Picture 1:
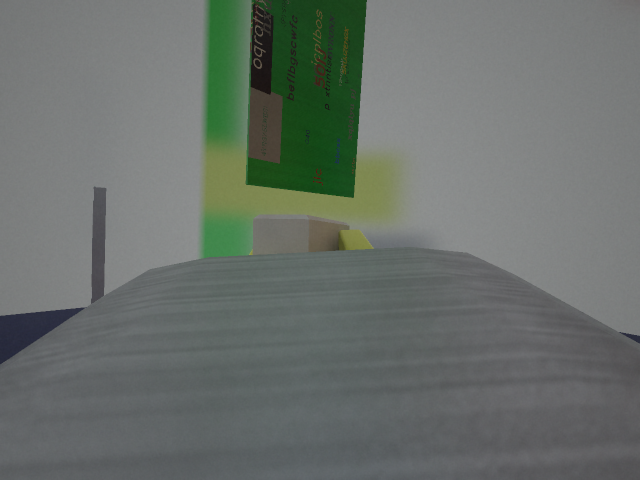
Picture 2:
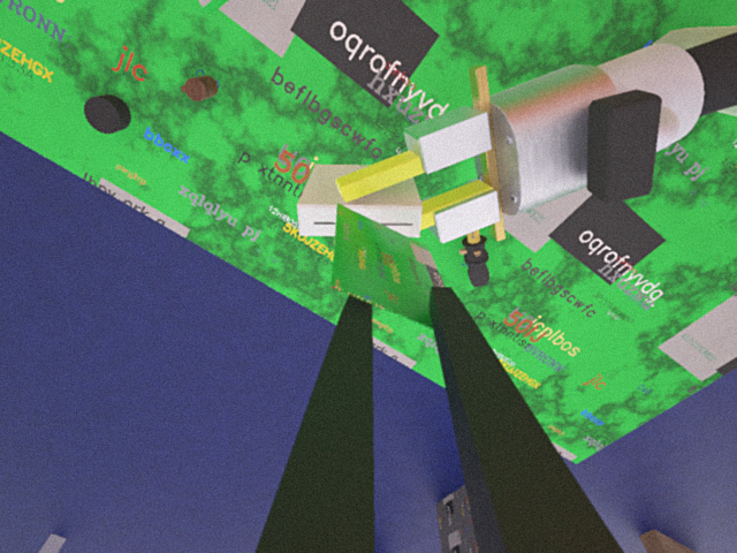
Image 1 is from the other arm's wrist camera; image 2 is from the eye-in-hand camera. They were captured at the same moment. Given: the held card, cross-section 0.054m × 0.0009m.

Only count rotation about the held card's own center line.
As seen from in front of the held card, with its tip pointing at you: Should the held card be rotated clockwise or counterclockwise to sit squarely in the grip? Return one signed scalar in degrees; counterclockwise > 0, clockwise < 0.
-27
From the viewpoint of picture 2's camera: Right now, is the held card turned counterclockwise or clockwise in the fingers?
Clockwise
